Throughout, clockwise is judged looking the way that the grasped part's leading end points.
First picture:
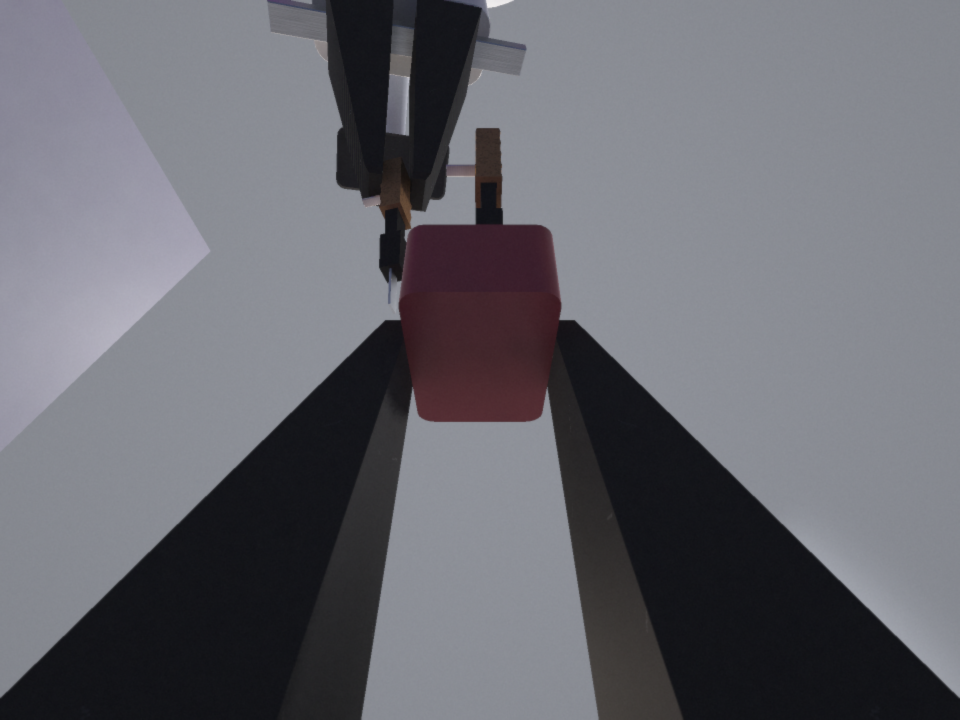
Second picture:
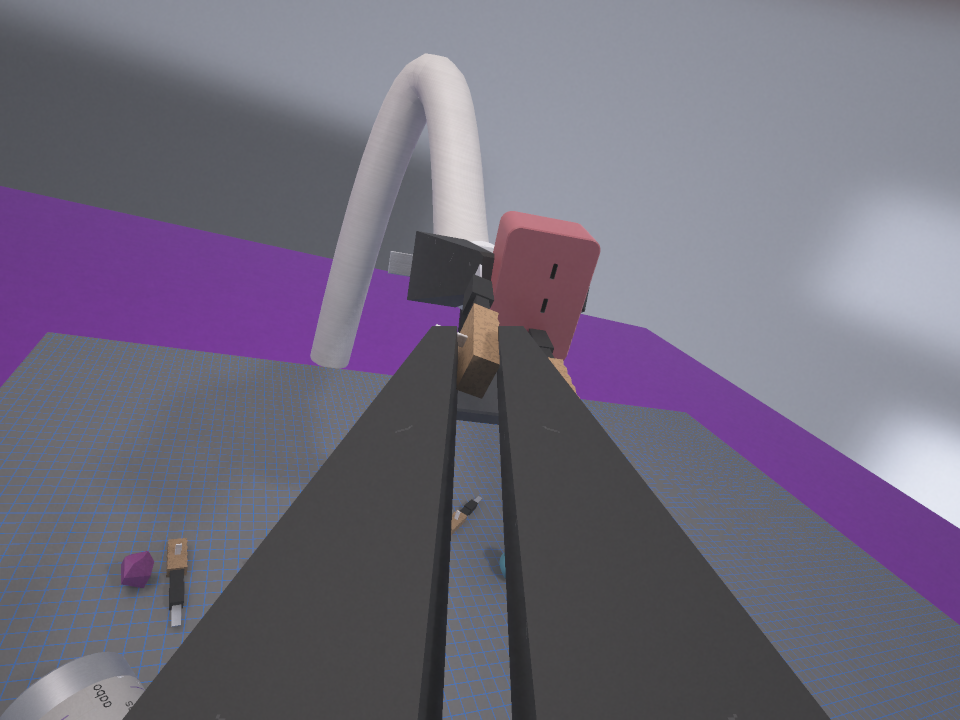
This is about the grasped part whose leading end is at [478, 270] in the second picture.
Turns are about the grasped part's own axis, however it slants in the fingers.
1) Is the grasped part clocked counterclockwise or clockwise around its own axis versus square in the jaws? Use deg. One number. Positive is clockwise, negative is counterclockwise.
24

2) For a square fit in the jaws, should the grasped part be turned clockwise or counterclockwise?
counterclockwise
